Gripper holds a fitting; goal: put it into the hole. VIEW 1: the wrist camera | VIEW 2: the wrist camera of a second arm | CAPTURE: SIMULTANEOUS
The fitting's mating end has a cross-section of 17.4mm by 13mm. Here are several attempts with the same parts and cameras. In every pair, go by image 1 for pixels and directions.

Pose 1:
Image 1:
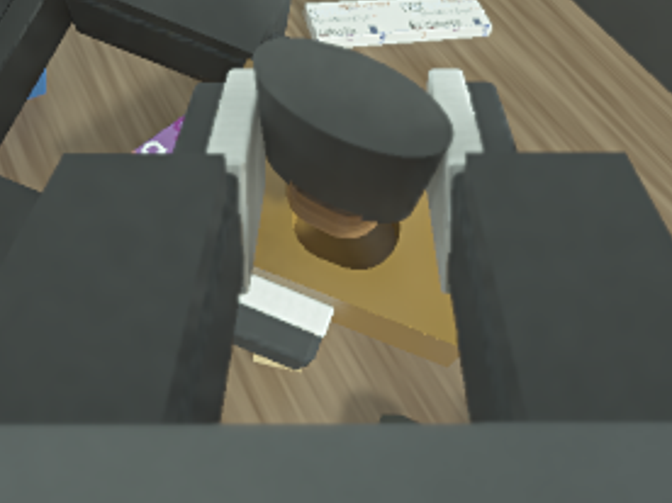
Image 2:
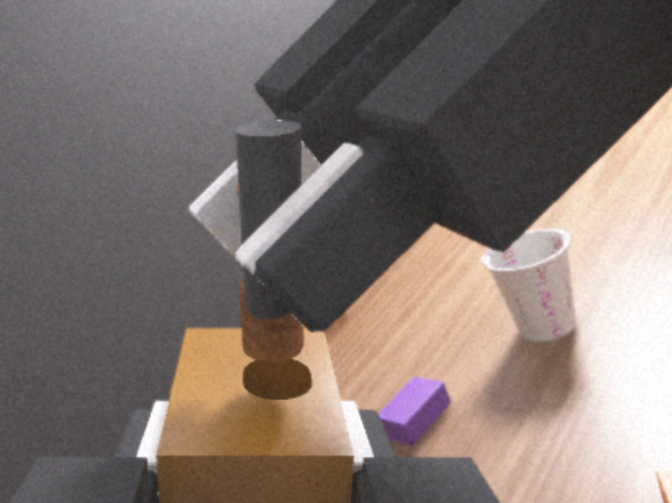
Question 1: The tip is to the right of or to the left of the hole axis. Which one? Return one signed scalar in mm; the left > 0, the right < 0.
2.3
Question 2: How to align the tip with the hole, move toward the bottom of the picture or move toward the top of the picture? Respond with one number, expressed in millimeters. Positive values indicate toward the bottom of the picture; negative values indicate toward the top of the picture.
1.9
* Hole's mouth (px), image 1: (346,221)

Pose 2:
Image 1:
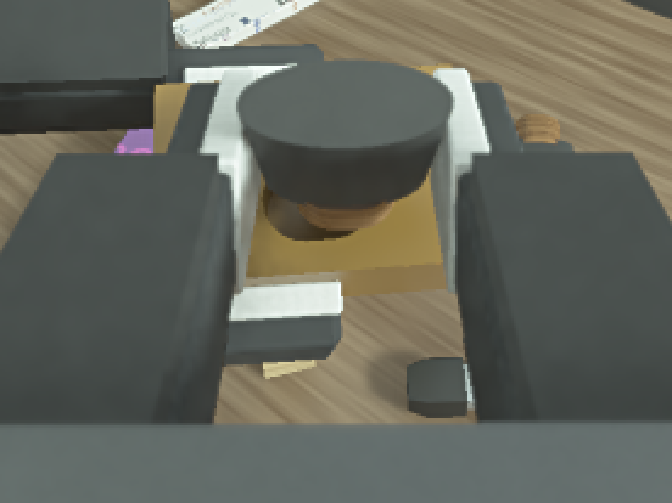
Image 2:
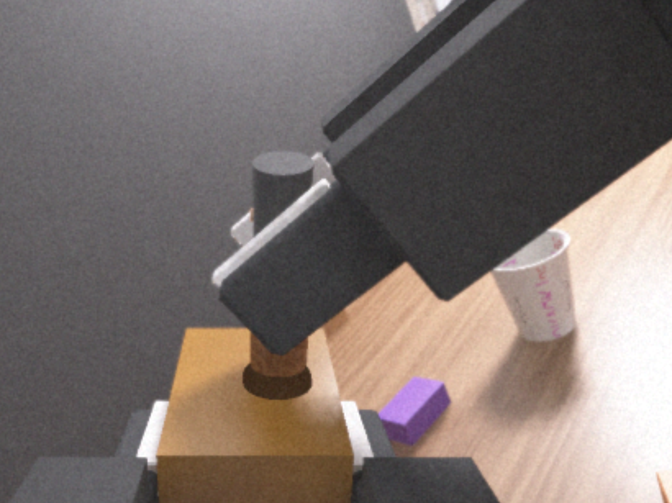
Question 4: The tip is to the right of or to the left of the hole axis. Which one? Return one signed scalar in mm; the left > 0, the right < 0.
-4.7
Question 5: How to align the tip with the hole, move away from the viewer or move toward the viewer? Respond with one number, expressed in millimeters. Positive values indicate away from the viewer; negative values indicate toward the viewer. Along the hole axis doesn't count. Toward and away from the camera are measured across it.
0.5
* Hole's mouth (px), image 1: (318,195)

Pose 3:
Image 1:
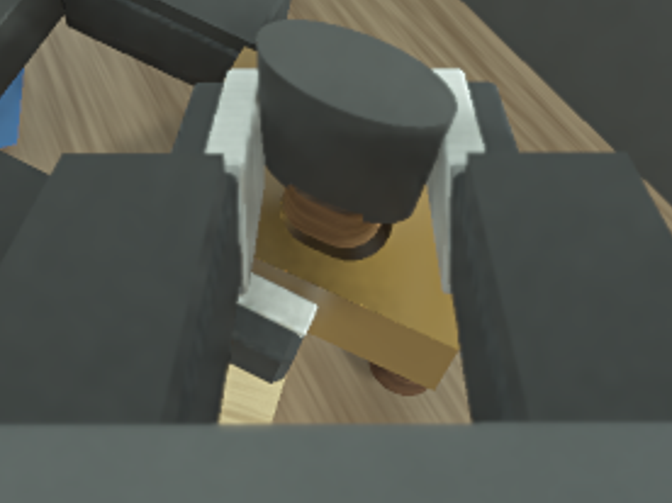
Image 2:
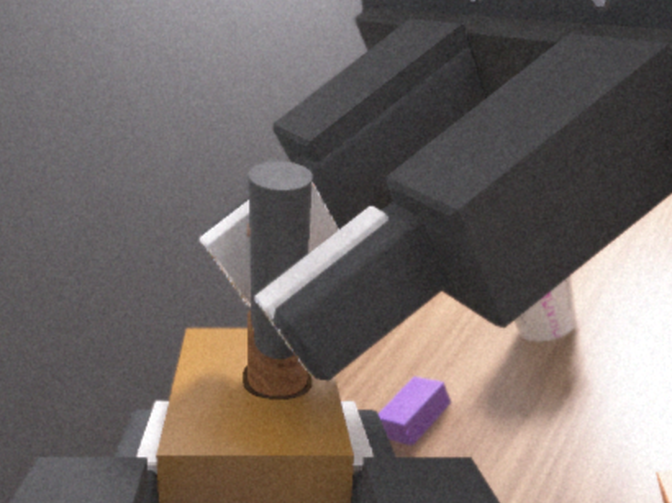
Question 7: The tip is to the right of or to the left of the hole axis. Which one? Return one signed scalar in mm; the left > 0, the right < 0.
0.9
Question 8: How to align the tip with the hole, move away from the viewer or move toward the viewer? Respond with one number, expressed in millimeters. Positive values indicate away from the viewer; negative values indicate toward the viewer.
-0.3
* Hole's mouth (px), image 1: (337,211)

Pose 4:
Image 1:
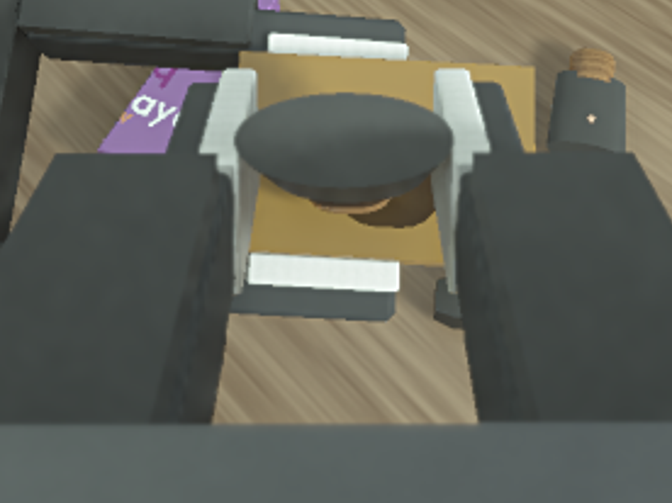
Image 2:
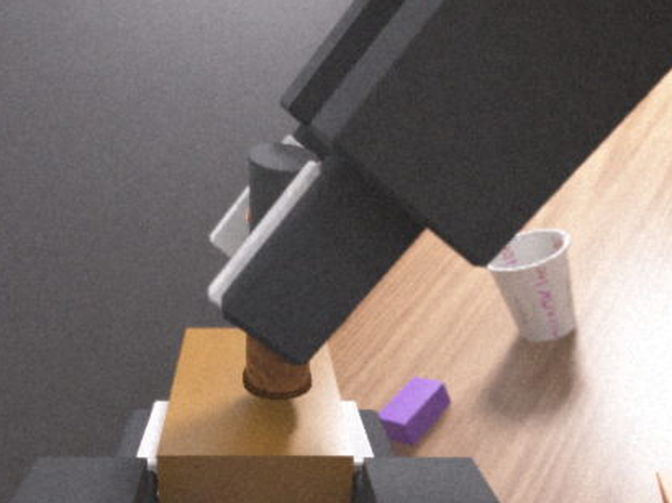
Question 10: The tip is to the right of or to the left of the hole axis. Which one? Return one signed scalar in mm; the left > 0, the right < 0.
7.2
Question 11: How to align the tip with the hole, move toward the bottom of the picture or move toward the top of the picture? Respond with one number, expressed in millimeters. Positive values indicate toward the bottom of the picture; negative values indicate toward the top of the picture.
0.8
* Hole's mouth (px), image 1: (389,183)

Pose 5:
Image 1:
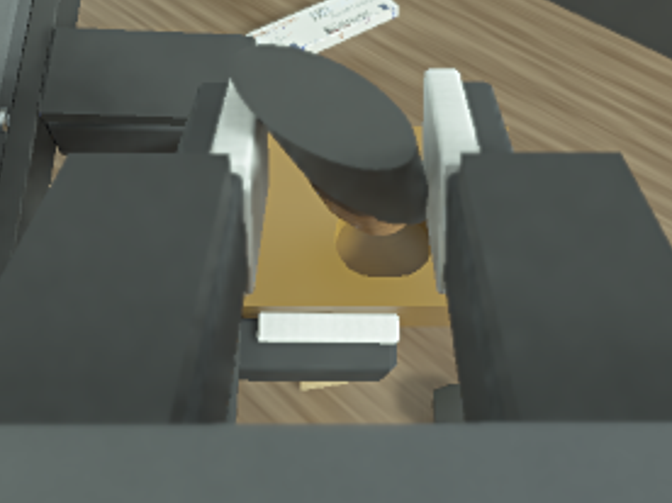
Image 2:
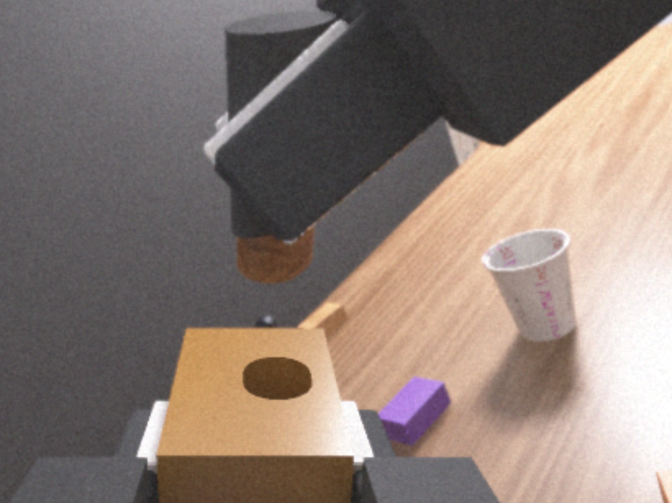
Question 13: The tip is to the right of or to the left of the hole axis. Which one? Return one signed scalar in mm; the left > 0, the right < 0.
3.6
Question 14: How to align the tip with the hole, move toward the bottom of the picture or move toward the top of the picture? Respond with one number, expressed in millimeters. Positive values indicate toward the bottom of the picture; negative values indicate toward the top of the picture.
0.9
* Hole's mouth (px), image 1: (384,236)
